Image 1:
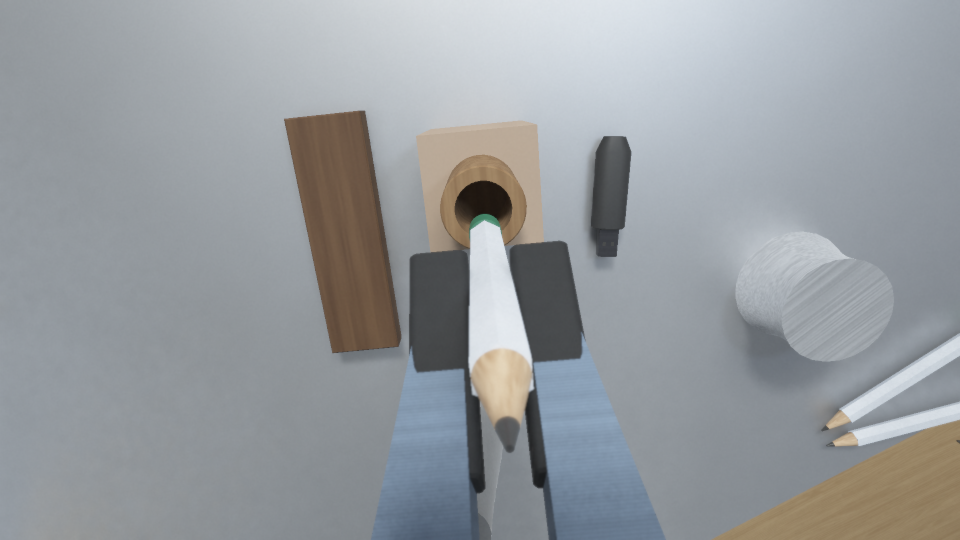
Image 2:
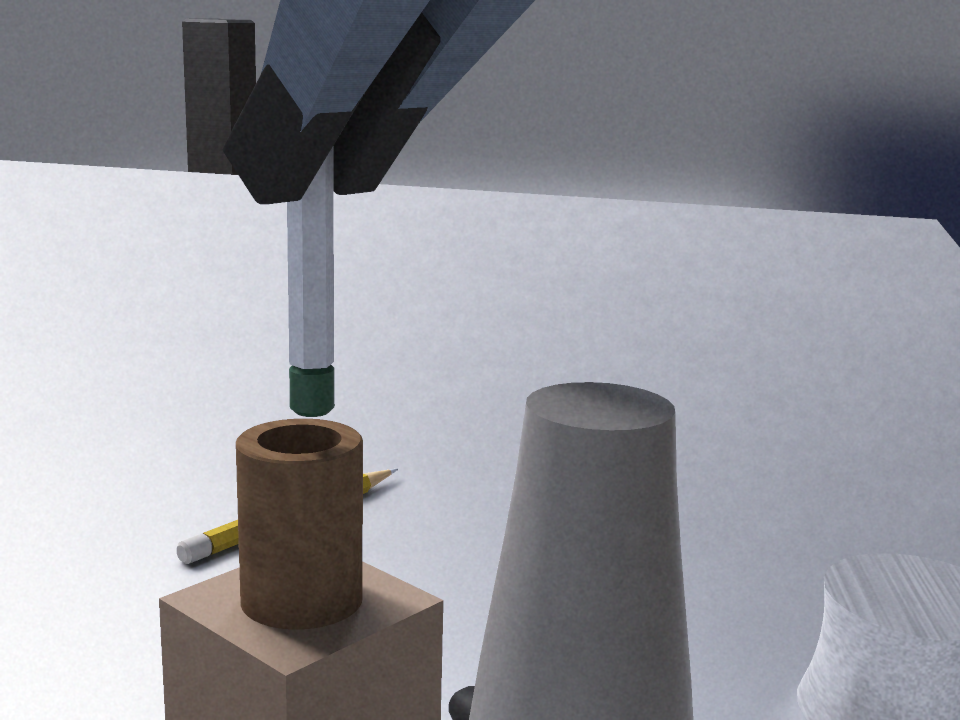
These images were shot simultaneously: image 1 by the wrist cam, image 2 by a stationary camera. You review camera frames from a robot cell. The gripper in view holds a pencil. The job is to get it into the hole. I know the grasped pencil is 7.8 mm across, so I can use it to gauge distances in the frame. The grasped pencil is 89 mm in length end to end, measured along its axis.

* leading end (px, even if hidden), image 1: (484, 228)
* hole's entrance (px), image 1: (483, 209)
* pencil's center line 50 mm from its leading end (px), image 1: (492, 296)
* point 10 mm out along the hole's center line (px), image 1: (484, 217)
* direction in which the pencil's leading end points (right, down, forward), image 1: [-0.02, -0.29, 0.96]
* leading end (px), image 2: (312, 411)
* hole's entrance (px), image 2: (299, 438)
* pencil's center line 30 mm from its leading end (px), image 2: (310, 242)
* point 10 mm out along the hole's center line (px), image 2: (298, 385)
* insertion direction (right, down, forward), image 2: [-0.03, 0.96, 0.28]
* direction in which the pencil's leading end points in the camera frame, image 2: [-0.03, 0.96, 0.27]
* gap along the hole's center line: 6.1 mm
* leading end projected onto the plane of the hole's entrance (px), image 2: (312, 444)
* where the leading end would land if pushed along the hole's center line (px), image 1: (484, 223)

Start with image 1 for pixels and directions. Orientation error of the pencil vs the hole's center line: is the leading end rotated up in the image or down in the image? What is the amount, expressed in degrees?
down, 0.4 degrees

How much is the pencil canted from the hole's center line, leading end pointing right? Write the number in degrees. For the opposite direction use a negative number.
-0.4

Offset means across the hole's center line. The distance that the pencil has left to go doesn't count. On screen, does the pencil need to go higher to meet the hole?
Yes

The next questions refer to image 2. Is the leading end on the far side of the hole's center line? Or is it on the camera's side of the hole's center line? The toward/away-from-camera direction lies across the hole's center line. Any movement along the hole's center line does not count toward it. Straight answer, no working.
camera's side
